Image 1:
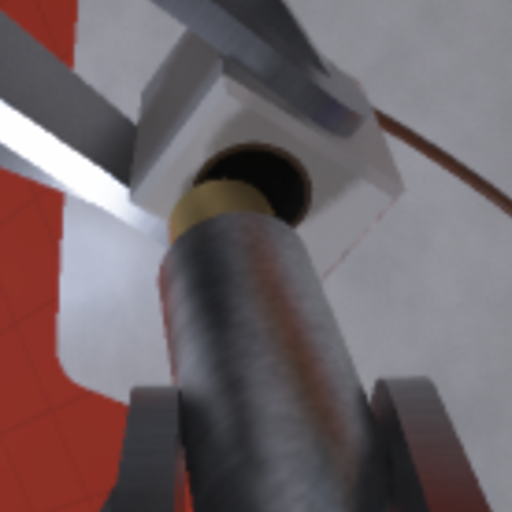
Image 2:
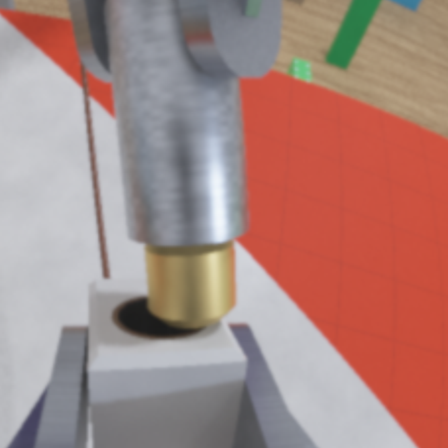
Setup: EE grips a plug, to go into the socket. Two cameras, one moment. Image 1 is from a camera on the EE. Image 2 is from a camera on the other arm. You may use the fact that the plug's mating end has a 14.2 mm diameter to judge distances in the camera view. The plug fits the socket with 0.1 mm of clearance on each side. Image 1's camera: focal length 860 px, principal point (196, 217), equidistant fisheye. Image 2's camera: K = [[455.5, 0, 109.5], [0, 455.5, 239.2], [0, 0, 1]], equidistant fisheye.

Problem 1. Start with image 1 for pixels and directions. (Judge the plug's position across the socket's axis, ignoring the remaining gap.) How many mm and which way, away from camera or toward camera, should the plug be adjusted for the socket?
3 mm toward the camera.
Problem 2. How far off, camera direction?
3 mm too far from the camera.
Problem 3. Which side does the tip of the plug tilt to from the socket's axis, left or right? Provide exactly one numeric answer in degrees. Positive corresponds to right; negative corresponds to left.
-7
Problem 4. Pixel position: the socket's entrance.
(252, 196)
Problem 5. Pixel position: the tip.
(218, 217)
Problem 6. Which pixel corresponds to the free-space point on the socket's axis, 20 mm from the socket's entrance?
(261, 285)
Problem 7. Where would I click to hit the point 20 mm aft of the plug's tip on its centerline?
(243, 306)
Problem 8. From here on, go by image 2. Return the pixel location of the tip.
(193, 315)
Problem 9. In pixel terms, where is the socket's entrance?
(161, 315)
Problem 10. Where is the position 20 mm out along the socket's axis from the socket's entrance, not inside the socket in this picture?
(163, 195)
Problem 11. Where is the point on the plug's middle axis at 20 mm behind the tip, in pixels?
(185, 191)
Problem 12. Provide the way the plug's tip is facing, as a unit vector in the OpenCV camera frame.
[0.10, 0.97, 0.21]
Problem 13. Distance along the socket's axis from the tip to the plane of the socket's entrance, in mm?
1 mm
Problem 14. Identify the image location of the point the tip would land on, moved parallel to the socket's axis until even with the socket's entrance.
(192, 319)
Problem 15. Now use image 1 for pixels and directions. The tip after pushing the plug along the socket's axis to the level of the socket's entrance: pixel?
(218, 214)
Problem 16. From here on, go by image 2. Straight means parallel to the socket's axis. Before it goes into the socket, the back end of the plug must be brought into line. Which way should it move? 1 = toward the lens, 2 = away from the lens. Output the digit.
1
